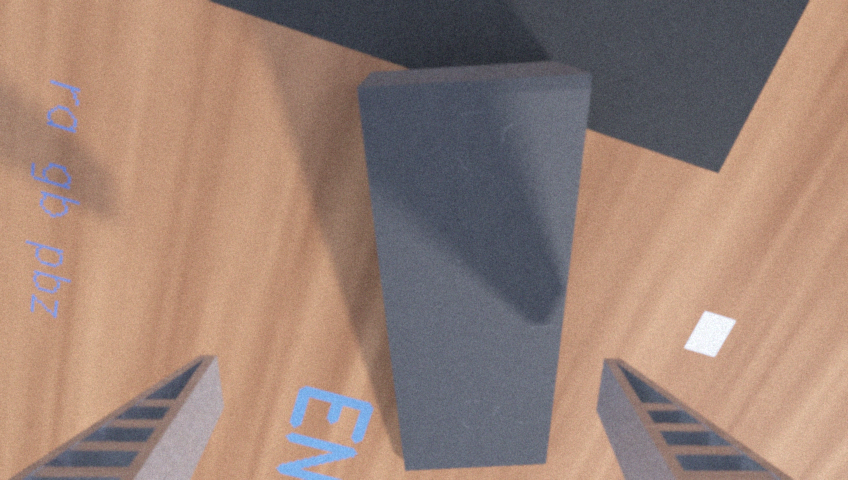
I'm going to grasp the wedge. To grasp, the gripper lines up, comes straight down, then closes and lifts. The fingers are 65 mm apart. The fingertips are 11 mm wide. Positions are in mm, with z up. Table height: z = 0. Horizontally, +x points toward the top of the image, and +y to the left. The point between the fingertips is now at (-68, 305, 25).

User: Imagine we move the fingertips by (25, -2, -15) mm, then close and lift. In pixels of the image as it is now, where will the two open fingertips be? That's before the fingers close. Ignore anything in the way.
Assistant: (243, 214) and (604, 218)

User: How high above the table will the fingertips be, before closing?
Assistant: 10 mm

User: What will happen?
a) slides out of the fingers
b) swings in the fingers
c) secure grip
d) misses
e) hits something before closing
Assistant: c
